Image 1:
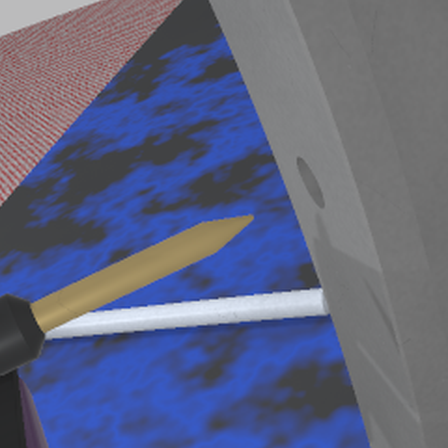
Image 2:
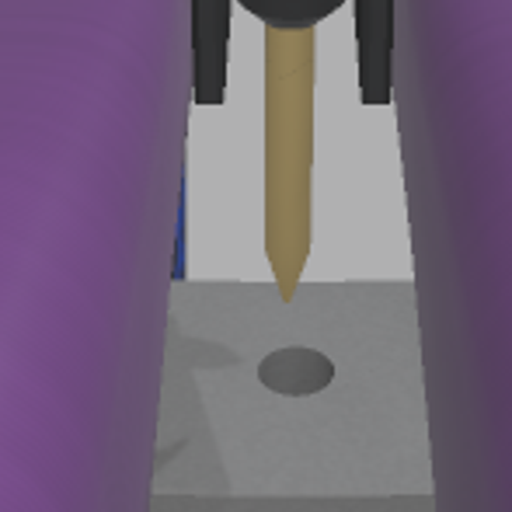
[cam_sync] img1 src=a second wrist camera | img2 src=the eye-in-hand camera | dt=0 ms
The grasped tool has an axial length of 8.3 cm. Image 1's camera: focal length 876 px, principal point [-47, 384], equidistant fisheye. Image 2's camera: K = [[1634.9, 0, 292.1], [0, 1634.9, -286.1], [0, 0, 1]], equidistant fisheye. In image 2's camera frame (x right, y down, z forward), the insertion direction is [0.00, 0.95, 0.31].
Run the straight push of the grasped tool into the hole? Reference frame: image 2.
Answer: Yes. It's lined up and straight, so guide it straight in.
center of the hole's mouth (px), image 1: [310, 182]
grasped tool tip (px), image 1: [253, 216]
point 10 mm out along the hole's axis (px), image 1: [238, 217]
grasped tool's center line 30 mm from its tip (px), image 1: [29, 322]
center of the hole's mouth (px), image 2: [295, 371]
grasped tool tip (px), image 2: [286, 301]
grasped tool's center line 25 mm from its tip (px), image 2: [290, 57]
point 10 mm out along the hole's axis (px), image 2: [296, 285]
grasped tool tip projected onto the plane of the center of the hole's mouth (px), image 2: [287, 370]
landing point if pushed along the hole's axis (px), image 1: [312, 188]
